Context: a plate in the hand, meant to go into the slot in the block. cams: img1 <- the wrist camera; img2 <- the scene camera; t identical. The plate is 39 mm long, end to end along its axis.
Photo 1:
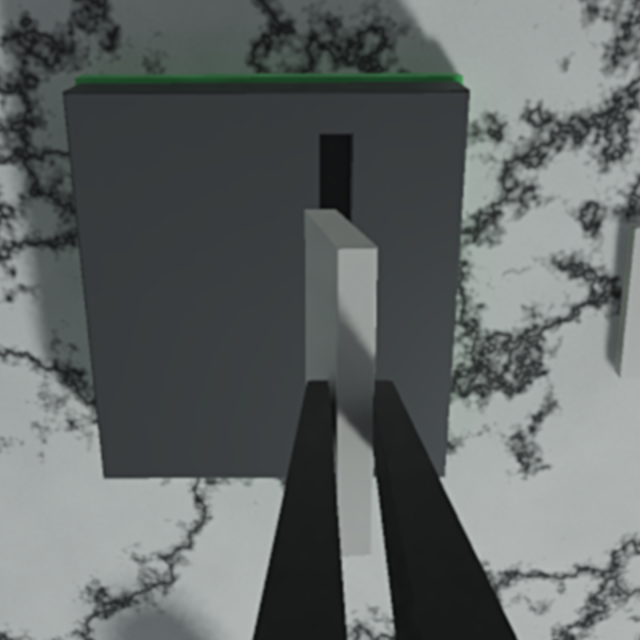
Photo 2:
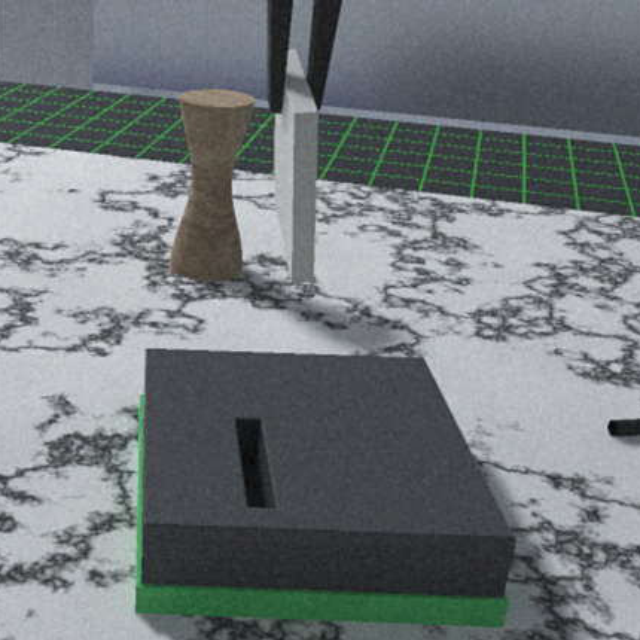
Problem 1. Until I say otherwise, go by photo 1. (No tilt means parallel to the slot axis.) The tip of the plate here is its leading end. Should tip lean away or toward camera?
toward
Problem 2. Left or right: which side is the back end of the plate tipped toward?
Right
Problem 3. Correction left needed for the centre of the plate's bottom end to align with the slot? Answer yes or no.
no
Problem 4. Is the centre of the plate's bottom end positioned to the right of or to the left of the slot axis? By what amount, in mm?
left, 4 mm
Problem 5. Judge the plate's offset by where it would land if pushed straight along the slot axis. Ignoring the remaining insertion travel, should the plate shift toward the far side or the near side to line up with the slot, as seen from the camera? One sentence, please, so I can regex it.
It should shift toward the near side.
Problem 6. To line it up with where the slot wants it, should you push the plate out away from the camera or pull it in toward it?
Pull in
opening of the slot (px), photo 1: [334, 231]
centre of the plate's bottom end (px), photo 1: [320, 333]
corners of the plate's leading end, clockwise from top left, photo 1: [304, 209], [335, 209], [334, 448], [306, 449]
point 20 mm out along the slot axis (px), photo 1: [337, 256]
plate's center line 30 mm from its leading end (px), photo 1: [345, 388]
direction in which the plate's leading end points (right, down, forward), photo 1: [-0.10, -0.28, 0.95]
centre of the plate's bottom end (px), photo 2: [292, 240]
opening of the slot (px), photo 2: [254, 459]
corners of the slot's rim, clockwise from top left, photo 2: [235, 417], [261, 418], [277, 507], [248, 506]
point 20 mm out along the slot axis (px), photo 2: [261, 391]
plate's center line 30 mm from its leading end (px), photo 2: [294, 118]
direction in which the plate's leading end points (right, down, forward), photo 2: [0.08, 0.84, 0.54]
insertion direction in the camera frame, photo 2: [-0.02, 0.90, 0.44]
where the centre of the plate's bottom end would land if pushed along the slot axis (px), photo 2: [270, 456]
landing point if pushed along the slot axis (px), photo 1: [315, 238]
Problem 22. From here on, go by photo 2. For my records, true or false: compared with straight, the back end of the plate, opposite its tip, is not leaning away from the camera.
True
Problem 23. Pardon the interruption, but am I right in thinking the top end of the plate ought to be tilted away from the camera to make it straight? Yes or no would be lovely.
Yes
